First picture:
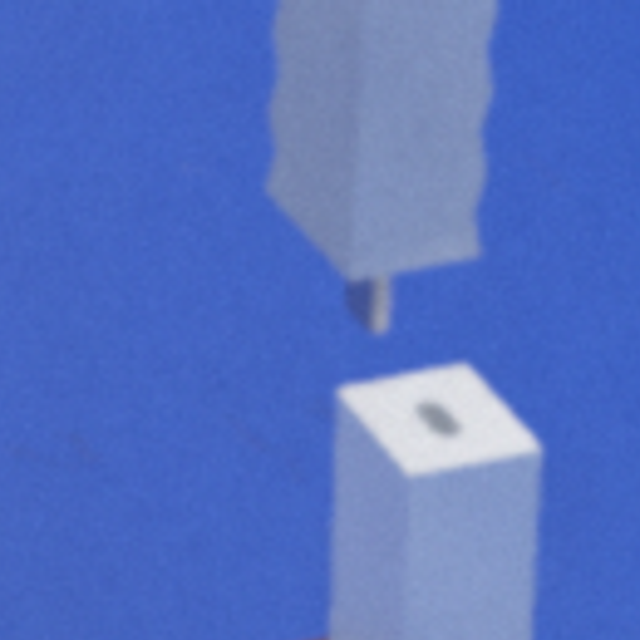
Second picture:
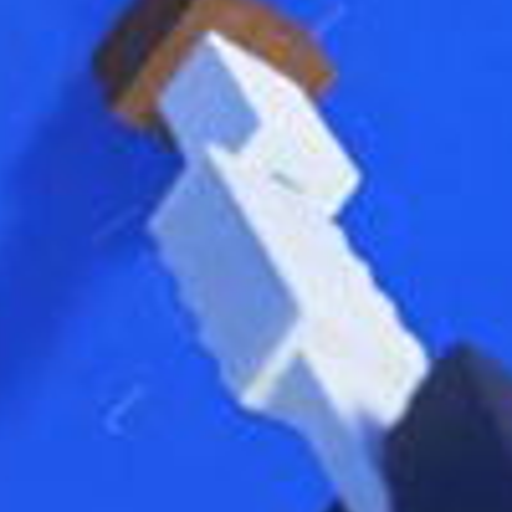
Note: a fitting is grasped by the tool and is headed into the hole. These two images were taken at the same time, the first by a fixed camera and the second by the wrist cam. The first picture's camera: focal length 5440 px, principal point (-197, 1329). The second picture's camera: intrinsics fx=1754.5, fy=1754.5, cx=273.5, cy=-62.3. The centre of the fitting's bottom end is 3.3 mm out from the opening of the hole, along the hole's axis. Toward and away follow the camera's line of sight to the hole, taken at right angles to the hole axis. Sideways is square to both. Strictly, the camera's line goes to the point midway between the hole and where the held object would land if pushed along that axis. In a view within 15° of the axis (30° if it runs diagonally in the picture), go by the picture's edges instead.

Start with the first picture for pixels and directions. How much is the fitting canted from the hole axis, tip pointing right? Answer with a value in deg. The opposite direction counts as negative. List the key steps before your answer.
Tip at (366, 316)
20 mm back along its center line: (383, 27)
If it were straight, that would be at (375, 23)
The difference has a component of 7.9 px right
At about 16.33 px/mm, that's 7.9 / 16.33 = 0.5 mm
Its tail end leans asin(0.5 / 20) = 1° that way, so its tip points left
=> -1
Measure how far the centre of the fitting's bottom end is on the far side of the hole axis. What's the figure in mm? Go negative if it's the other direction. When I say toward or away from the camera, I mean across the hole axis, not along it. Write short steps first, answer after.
The first picture: tip at (366, 316), hole at (438, 418)
The second picture: tip at (212, 176), hole at (284, 188)
Let g be the gap along the axis, d the offset away from the first picture's camera, and s the offset to the right in the first picture
s ≈ -4.8 mm
In the first picture it looks 6.4 mm out along the axis: 0.88 g + 0.48 d = 6.4
In the second picture it looks -4.2 mm out along the axis: 0.56 g - 0.83 d - 0.01 s = -4.2
Solving: g = 3.3 mm, d = 7.3 mm
=> 7.3
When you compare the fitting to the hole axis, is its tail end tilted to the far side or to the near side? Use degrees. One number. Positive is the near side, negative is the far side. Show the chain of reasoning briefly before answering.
If it were straight, the fitting would be seen about 62° from end-on
It's seen about 61° from end-on
Its tail end leans 62 - 61 = 1° to the near side, so its tip points to the far side
=> 1
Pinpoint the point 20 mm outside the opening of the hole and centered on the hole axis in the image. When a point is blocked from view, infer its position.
(450, 126)
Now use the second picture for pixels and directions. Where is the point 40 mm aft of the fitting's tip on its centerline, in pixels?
(376, 454)
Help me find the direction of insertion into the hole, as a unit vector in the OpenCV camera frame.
[-0.28, -0.35, 0.89]
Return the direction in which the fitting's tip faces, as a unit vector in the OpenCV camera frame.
[-0.31, -0.36, 0.88]
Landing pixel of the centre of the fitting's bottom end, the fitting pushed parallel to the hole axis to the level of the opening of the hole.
(203, 159)
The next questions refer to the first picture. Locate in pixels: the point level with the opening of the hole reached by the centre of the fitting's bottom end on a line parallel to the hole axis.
(364, 362)
